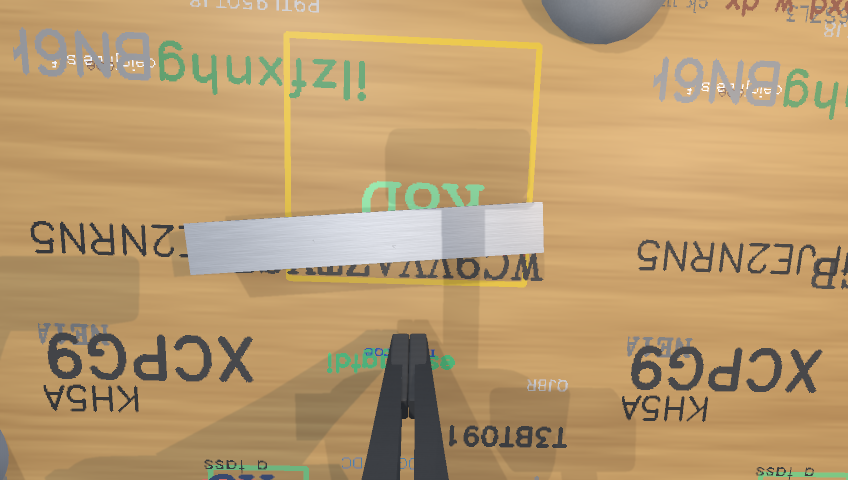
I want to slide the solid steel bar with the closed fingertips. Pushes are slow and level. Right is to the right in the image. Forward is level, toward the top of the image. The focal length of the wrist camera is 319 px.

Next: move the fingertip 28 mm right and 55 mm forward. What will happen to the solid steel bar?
It slides, and turns counterclockwise by about 15° (seen from above).

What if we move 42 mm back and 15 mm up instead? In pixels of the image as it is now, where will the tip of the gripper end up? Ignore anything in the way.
(409, 461)

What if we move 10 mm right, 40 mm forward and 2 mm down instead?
(432, 249)

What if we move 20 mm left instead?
(361, 343)
